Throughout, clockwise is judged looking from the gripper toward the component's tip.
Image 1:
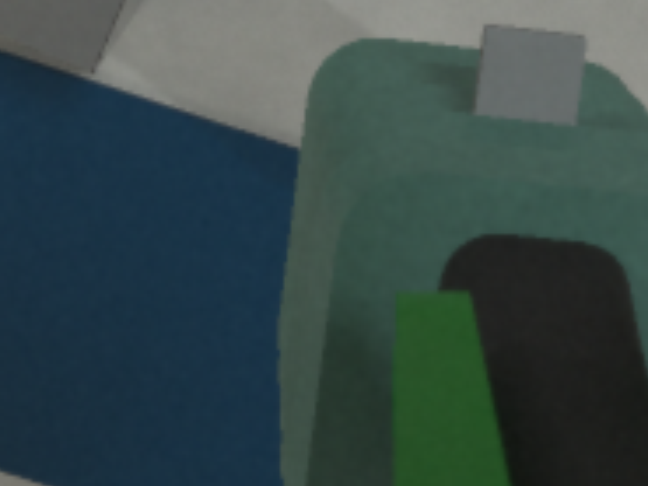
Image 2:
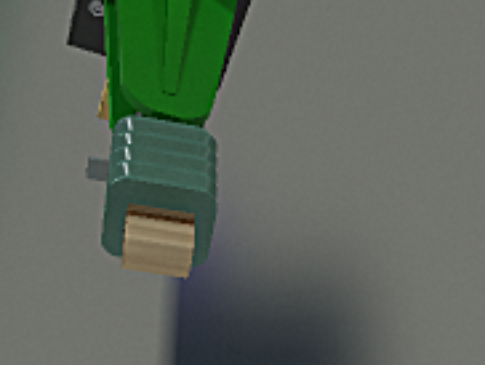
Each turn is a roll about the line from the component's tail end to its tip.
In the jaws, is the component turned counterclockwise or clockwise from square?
clockwise
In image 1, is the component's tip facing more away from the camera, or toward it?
away
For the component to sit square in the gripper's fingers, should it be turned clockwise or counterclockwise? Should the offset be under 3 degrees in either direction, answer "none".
counterclockwise
